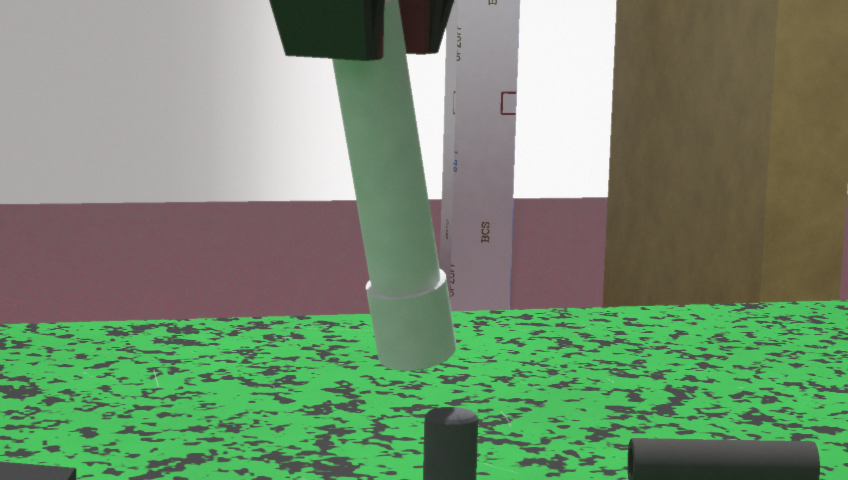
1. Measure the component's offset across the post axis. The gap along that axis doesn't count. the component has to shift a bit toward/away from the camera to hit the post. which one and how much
toward, 7 mm
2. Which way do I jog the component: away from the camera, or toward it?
toward
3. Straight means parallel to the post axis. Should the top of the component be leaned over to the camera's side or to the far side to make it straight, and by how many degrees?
To the far side, 12 degrees.
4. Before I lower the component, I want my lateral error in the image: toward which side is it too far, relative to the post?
The left.
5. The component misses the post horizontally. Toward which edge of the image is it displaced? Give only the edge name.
left
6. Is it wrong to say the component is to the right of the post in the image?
Yes
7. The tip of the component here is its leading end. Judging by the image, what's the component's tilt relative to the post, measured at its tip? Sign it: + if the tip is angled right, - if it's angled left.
9°
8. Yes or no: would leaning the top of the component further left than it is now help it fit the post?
no
